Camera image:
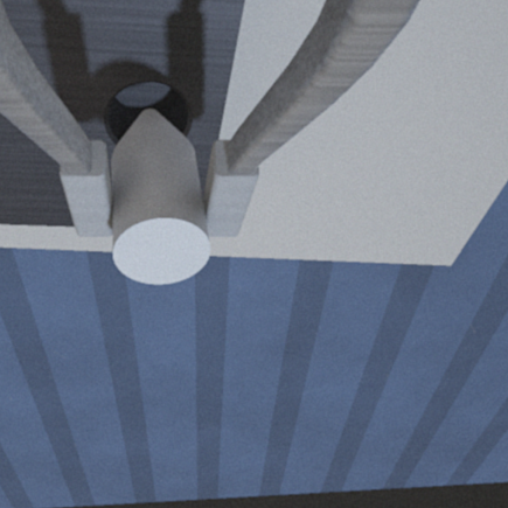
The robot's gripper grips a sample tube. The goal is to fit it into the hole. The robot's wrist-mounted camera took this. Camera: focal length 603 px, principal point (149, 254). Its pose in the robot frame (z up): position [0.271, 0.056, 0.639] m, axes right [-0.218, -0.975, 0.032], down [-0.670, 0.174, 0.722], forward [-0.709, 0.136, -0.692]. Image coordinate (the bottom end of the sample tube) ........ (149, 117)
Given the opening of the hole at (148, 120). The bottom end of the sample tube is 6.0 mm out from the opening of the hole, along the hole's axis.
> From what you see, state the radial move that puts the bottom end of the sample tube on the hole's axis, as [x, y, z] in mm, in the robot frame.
[-5.0, 1.3, 0.0]
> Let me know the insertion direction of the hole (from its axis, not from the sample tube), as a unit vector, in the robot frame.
[0.00, 0.00, -1.00]
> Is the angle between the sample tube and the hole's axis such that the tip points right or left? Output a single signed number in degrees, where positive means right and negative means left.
-1.1
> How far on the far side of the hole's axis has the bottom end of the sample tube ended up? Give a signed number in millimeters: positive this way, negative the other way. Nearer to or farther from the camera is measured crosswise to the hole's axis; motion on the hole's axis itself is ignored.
-5.1
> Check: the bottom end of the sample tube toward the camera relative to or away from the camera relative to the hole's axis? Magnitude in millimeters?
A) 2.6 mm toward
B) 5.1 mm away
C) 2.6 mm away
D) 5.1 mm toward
D
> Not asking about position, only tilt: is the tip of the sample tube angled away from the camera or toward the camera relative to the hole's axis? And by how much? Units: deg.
1.6° toward
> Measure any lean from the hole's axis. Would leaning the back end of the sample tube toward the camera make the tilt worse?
No
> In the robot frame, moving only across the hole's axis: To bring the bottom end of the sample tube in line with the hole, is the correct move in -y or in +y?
+y
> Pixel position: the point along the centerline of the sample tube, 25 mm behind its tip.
(154, 170)
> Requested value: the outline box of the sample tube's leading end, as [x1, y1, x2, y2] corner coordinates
[140, 108, 159, 125]
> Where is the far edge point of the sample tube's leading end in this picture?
(150, 125)
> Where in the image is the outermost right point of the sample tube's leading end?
(159, 116)
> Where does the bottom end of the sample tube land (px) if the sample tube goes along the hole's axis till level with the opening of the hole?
(149, 106)
